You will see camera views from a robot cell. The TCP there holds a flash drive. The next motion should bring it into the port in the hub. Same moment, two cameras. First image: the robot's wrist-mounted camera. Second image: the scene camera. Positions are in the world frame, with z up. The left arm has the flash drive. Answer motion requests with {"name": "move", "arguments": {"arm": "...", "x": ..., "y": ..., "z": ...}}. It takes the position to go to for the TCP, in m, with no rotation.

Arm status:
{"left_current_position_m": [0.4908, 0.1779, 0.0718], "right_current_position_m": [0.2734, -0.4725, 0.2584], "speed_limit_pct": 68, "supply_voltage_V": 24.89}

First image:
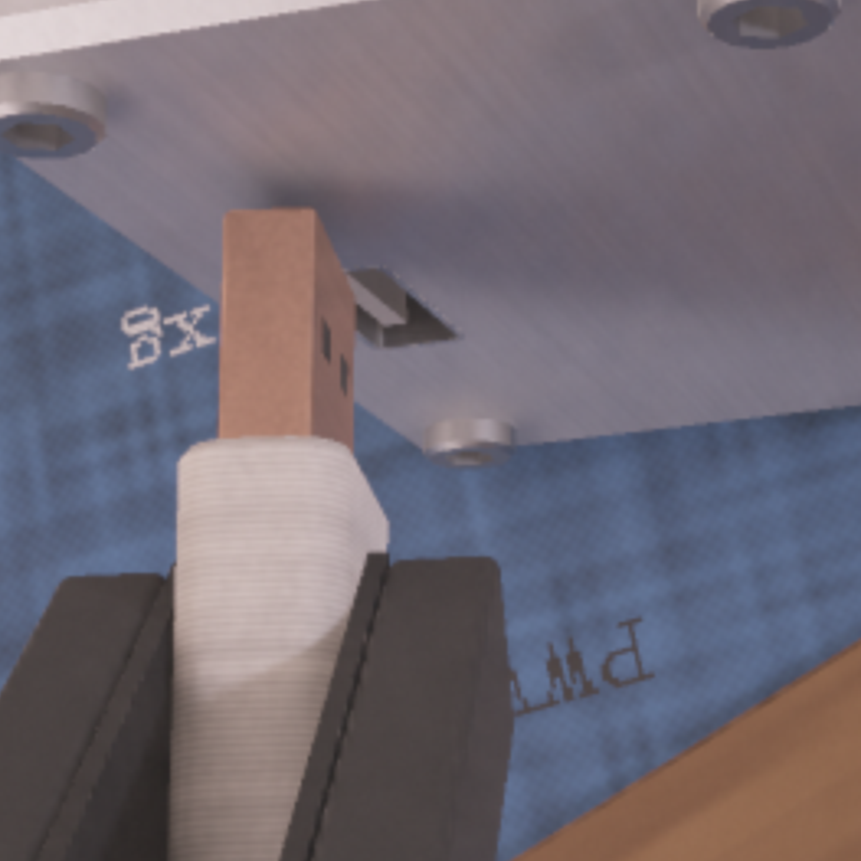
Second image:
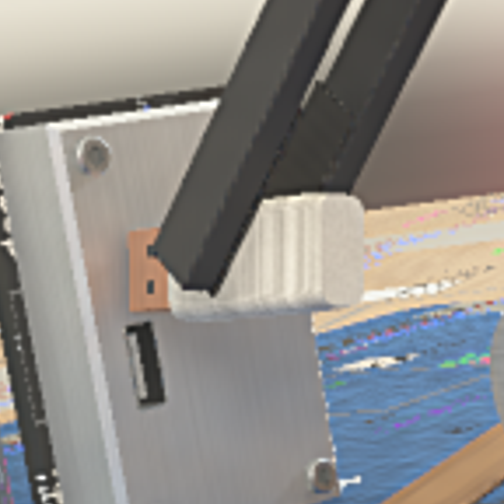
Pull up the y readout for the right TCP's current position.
-0.4725 m
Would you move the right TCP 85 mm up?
{"name": "move", "arguments": {"arm": "right", "x": 0.2734, "y": -0.4725, "z": 0.3434}}
